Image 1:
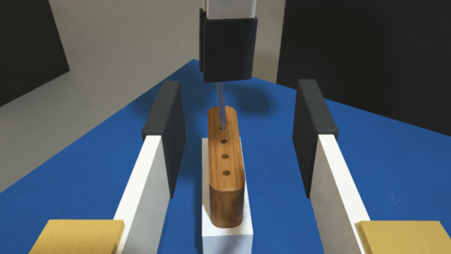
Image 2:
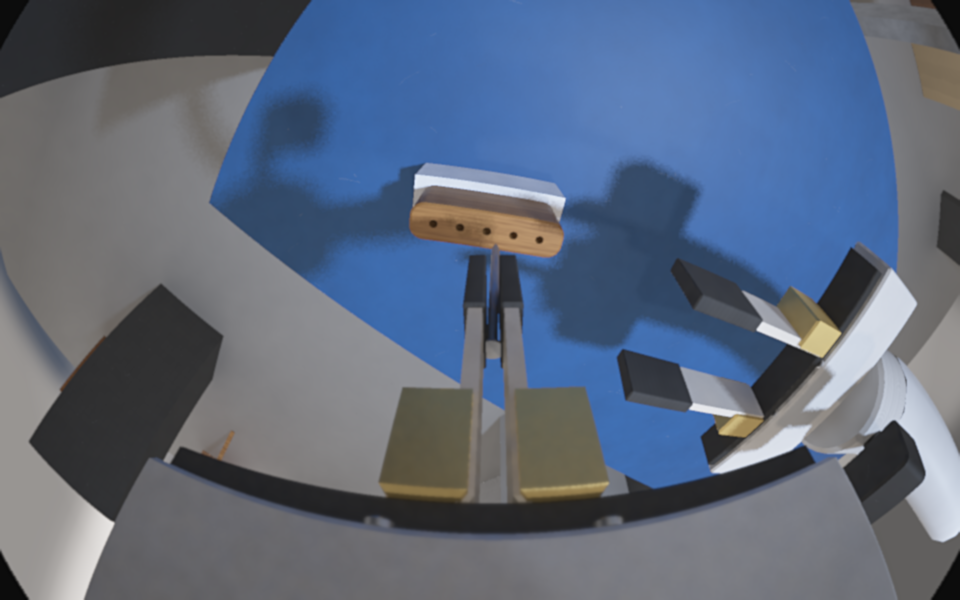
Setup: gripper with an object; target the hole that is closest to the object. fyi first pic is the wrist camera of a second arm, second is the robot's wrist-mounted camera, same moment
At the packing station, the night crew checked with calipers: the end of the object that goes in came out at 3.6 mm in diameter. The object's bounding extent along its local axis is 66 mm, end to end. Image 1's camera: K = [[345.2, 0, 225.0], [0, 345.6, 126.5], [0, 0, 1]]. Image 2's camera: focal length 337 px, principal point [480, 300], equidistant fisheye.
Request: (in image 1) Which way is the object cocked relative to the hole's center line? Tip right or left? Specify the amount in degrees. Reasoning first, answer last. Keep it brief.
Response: Tip at [223, 131]
30 mm back along its center line: [220, 86]
If it were straight, that would be at [223, 86]
The difference has a component of 3.8 px left
At about 1.91 px/mm, that's 3.8 / 1.91 = 2.0 mm
Its rear end leans asin(2.0 / 30) = 4° that way, so its tip points right
Final answer: 4 degrees right
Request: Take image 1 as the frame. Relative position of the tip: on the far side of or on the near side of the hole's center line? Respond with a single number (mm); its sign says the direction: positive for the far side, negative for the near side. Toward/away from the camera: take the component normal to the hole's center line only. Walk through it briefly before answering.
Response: Image 1: tip at [223, 131], hole at [223, 141]
Image 2: tip at [495, 243], hole at [486, 231]
Let g be the gap along the axis, d the offset away from image 1's camera, and s the offset to the right in image 1
s ≈ -0.2 mm
In image 1 it looks 6.0 mm out along the axis: 0.75 g + 0.66 d = 6.0
In image 2 it looks 4.2 mm across the axis (right is positive): -0.98 d + 0.2 s = 4.2
Solving: g = 11.8 mm, d = -4.3 mm
Final answer: -4.3
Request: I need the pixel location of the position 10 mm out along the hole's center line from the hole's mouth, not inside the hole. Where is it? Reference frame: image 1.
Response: [223, 128]
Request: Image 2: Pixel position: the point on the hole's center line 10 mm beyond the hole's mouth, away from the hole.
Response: [486, 239]
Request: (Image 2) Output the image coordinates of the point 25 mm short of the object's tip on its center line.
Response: [494, 273]
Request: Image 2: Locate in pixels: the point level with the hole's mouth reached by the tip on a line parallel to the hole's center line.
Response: [495, 233]
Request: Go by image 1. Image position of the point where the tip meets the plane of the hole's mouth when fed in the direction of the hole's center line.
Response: [223, 146]
